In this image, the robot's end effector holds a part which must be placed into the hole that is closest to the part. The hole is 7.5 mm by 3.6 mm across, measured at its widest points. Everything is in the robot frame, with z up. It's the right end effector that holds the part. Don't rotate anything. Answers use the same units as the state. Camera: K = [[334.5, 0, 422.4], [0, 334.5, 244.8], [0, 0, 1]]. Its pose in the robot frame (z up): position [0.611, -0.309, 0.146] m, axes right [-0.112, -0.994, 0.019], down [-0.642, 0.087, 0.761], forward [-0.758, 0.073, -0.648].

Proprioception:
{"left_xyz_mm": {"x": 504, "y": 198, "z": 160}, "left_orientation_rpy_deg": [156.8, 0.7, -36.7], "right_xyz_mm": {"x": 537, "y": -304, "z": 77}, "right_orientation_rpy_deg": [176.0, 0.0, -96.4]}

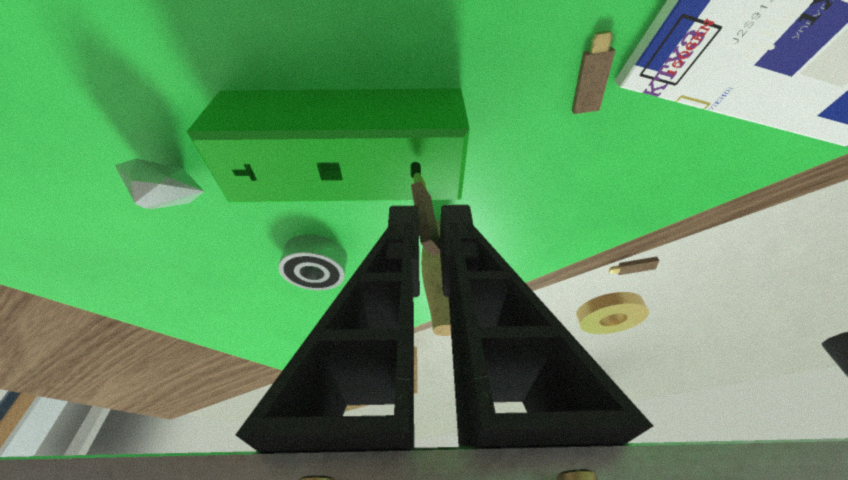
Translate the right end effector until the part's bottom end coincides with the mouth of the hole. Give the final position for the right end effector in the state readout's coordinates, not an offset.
{"x": 536, "y": -303, "z": 71}
